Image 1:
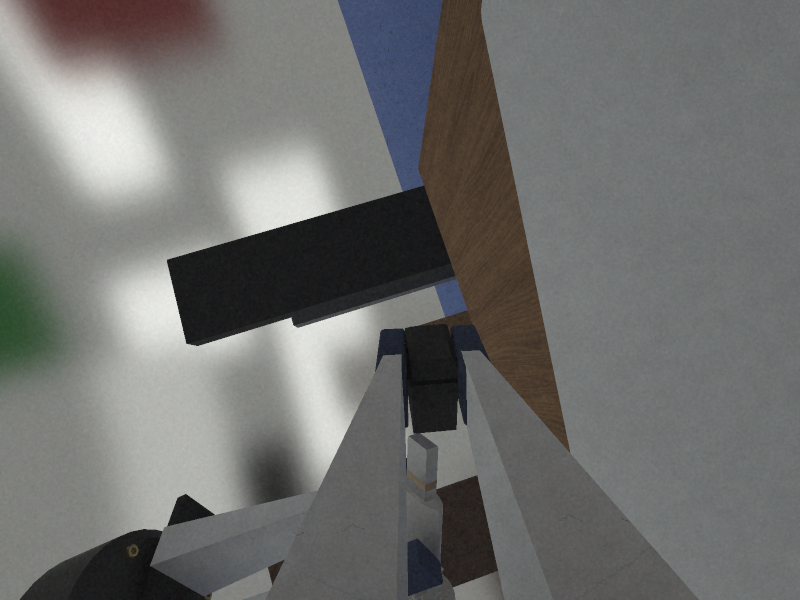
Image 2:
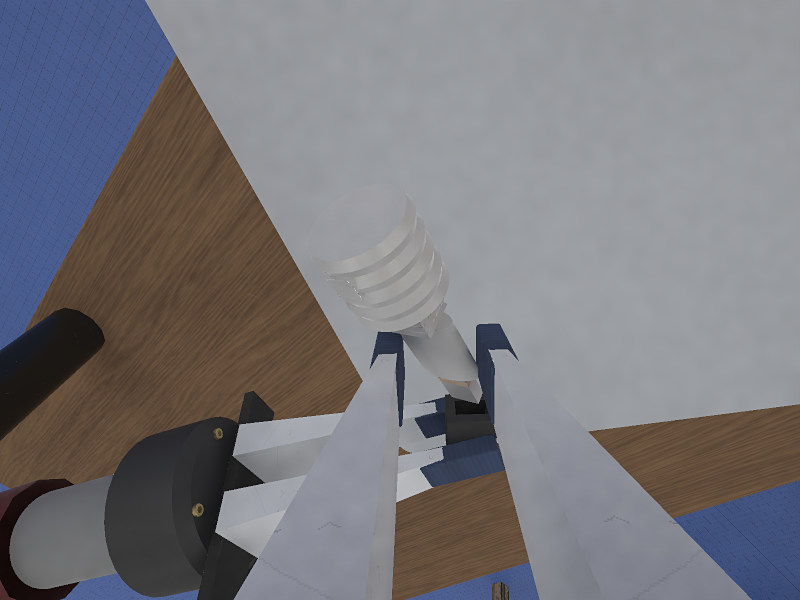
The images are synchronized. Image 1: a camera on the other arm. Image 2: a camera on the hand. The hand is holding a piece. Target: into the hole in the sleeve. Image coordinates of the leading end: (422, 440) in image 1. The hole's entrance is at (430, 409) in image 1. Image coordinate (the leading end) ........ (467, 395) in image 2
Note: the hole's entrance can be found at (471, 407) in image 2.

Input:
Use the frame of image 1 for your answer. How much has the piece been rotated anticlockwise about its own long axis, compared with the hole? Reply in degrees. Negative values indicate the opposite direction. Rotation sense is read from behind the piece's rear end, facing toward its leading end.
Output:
-28
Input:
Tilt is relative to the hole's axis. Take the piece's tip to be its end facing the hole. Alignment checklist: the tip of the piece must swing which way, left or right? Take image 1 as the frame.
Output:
left
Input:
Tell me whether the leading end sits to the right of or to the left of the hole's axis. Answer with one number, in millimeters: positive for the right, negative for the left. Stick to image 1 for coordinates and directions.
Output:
-2.6
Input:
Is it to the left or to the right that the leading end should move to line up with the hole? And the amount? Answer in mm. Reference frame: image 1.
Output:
right, 2.6 mm
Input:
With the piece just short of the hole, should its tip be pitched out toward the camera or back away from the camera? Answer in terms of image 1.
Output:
Out toward the camera
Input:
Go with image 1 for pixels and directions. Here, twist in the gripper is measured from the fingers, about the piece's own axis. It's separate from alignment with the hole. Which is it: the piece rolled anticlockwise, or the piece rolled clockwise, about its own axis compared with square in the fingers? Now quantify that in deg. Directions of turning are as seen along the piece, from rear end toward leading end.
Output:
clockwise, 27°
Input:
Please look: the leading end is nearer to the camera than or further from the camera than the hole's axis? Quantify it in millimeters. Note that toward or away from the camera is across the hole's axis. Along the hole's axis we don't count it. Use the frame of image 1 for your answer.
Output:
nearer, 2.4 mm
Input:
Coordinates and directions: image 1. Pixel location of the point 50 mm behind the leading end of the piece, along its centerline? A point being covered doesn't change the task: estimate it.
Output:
(417, 568)
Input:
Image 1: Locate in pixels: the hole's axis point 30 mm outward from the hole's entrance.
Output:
(430, 469)
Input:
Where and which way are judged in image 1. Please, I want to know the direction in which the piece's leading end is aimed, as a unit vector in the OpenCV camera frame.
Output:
[0.02, -0.98, -0.21]
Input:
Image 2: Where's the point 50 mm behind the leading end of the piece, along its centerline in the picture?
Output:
(414, 313)
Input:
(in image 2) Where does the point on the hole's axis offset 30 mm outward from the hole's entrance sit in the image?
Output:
(474, 356)
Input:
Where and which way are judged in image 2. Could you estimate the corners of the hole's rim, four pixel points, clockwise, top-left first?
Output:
(454, 400), (486, 399), (488, 413), (455, 414)
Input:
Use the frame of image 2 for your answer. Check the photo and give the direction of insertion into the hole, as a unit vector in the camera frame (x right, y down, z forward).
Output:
[0.07, 0.73, 0.68]
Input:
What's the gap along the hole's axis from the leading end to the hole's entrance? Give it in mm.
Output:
12.2 mm
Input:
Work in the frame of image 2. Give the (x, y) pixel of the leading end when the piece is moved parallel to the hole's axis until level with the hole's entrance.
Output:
(466, 413)
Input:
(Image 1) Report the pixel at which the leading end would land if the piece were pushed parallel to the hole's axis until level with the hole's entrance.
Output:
(422, 415)
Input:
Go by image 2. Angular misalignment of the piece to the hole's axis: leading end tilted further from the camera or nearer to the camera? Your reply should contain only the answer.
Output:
further
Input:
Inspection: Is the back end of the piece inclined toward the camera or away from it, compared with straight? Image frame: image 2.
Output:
The back end is inclined 9° toward the camera.
